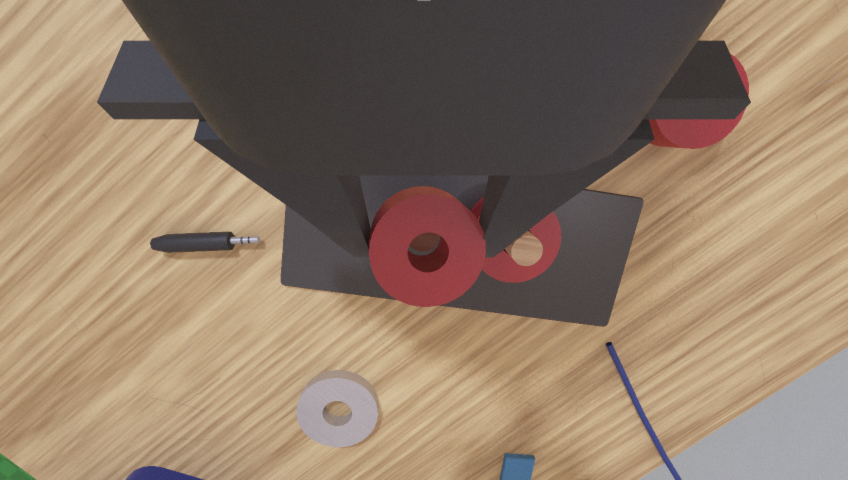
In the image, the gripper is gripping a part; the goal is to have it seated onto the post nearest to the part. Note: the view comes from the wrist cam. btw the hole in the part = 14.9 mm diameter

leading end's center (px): [421, 237]
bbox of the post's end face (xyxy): [406, 220, 438, 251]
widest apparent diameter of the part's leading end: 103 px
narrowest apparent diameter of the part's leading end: 99 px
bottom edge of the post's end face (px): [422, 251]
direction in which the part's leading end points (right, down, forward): [-0.11, -0.26, 0.96]
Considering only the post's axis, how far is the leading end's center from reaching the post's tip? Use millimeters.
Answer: Hard to tell when looking along the axis: probably 0 to 12 mm. A look from the side would settle it.
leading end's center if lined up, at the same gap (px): [422, 238]
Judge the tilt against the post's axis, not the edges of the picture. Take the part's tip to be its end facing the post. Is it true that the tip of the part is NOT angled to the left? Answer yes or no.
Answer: no
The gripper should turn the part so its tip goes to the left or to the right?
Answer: So the tip goes to the right.
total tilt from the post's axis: 4.4°
